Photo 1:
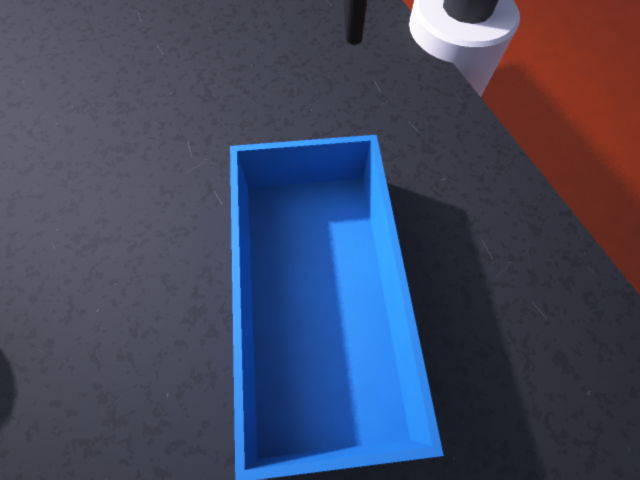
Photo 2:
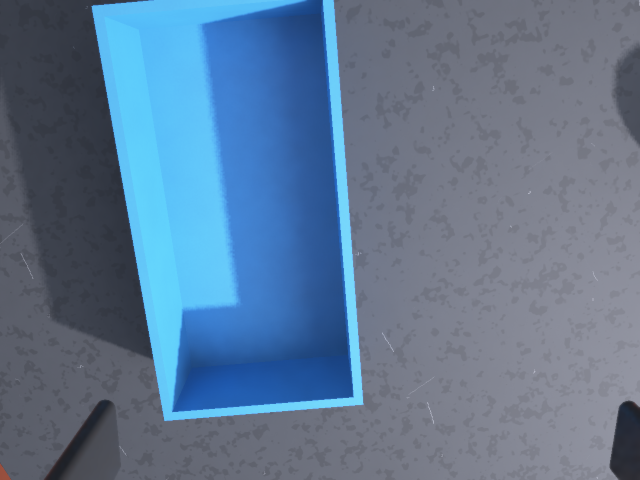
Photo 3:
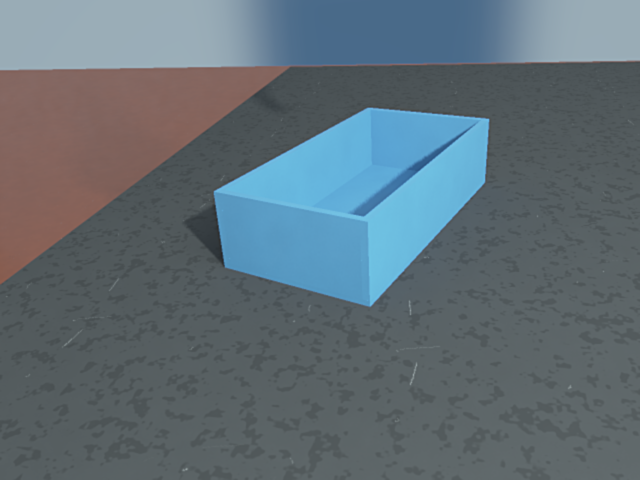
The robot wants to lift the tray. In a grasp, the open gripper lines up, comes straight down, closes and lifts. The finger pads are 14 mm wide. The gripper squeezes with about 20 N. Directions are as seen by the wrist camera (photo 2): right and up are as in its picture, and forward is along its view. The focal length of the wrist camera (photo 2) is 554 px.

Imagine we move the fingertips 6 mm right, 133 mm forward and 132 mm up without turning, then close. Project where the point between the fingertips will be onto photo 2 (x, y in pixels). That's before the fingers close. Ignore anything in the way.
[353, 0]

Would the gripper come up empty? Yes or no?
Yes

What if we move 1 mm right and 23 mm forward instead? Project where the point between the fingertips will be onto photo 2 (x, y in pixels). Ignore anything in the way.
[363, 396]
